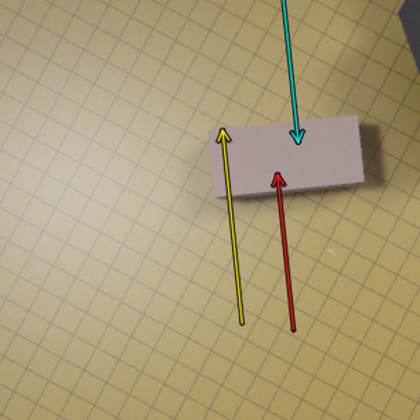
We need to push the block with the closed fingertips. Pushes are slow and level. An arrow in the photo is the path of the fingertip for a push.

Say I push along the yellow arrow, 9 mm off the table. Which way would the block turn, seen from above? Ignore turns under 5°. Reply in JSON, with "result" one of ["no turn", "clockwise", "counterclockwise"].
{"result": "clockwise"}
